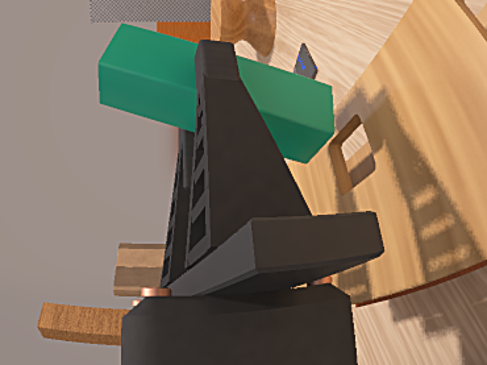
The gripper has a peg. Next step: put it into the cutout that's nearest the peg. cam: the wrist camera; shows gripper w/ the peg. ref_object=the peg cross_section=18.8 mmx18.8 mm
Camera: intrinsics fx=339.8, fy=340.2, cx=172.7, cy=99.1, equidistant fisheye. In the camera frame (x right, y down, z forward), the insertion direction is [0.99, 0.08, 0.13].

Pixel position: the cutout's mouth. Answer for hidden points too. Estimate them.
(349, 155)

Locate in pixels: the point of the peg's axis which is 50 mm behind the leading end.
(163, 78)

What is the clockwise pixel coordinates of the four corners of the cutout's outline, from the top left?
(357, 111), (377, 168), (340, 197), (327, 145)

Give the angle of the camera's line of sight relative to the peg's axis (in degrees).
68.2°

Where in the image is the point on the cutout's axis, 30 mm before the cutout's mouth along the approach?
(269, 153)

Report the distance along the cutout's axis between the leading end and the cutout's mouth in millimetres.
14.2 mm

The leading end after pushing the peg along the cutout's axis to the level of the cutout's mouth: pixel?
(354, 127)

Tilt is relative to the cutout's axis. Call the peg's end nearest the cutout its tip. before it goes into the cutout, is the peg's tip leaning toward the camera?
yes

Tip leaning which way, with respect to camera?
Toward the camera.

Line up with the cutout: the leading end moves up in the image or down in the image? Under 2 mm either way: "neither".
down

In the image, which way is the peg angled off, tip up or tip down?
Tip down
